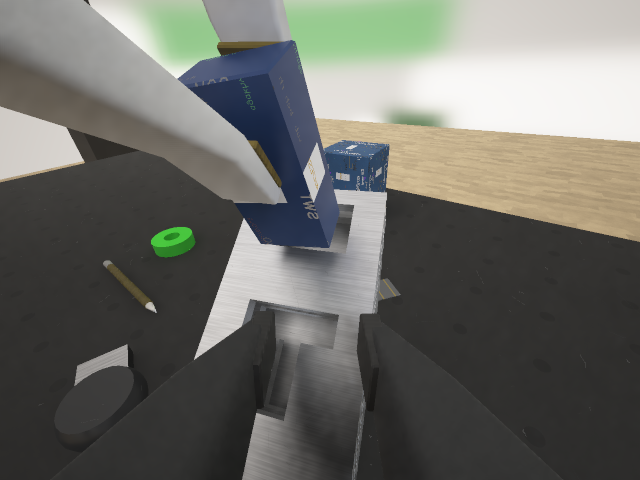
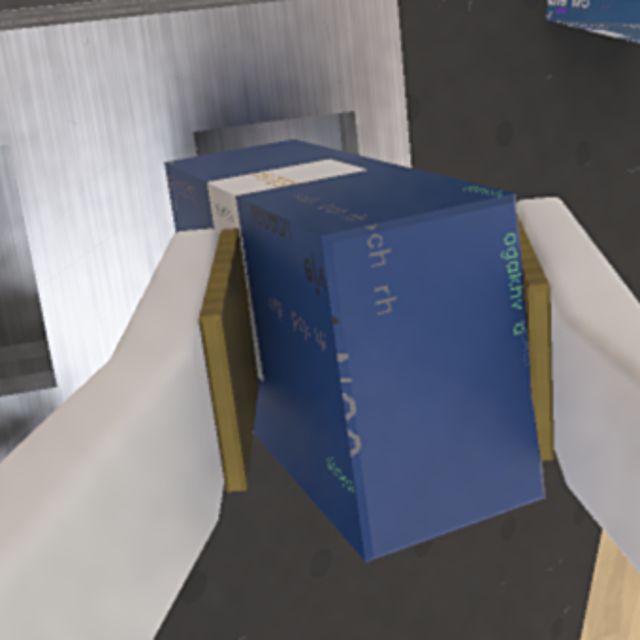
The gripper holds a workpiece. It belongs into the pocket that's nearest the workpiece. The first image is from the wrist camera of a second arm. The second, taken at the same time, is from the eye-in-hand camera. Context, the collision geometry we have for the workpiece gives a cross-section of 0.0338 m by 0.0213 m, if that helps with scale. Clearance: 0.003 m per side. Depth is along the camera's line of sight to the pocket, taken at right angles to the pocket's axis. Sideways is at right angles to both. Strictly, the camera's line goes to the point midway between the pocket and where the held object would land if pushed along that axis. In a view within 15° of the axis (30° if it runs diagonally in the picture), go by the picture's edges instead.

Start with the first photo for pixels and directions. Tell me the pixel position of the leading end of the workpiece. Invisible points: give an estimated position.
[300, 229]
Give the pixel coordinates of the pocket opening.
[312, 224]
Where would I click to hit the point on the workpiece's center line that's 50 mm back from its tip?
[257, 130]
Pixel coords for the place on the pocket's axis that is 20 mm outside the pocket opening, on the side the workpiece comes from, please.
[302, 203]
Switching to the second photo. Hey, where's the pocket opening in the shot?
[288, 232]
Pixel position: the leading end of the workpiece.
[244, 252]
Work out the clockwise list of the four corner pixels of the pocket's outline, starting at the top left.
[192, 131], [354, 110], [375, 325], [224, 350]
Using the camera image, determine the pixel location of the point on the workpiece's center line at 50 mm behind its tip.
[366, 328]
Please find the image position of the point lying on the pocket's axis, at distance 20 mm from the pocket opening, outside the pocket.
[302, 272]
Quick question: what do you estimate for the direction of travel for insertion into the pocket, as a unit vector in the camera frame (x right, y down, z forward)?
[-0.20, -0.26, 0.94]
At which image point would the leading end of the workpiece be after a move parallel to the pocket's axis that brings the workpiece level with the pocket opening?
[240, 232]
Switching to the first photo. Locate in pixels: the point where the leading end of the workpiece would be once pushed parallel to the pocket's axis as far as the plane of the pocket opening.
[306, 238]
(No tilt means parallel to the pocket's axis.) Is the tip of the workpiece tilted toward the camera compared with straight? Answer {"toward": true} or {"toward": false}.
{"toward": true}
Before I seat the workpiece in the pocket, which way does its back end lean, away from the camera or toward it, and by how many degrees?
Away from the camera, by 15 degrees.
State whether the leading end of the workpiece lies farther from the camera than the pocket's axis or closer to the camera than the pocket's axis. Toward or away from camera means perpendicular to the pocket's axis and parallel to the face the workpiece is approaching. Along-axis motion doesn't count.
Closer
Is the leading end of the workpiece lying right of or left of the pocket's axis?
Left
